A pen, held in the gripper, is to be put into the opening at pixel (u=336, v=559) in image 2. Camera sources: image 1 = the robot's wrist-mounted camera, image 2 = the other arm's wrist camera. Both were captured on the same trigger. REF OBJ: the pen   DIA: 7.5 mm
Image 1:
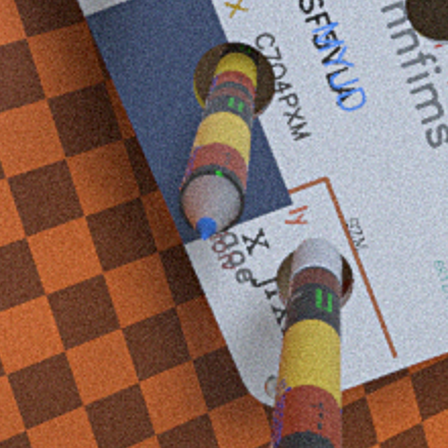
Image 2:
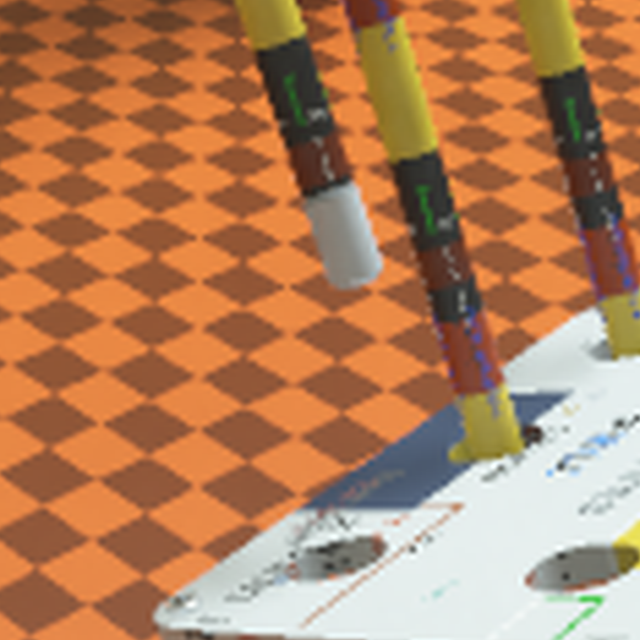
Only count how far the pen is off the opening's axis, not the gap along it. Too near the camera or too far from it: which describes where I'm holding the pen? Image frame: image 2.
Too far from it.
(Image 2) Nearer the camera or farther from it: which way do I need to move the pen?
Nearer the camera.
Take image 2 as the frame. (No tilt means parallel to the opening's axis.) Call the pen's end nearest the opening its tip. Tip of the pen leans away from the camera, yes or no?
No
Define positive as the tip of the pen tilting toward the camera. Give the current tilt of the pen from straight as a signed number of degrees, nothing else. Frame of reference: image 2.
2
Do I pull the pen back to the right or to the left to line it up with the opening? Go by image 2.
left
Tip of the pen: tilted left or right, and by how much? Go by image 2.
Right by 2°
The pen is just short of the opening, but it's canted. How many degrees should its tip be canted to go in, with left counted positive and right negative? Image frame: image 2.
+2°
